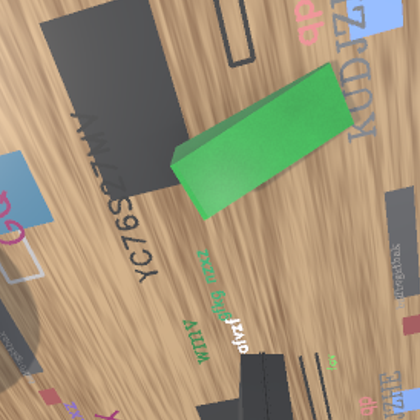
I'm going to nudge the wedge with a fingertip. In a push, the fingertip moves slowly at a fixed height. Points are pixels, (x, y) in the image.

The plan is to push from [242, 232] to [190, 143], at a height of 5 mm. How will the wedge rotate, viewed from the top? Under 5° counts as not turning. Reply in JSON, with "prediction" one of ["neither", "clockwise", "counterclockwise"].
{"prediction": "clockwise"}
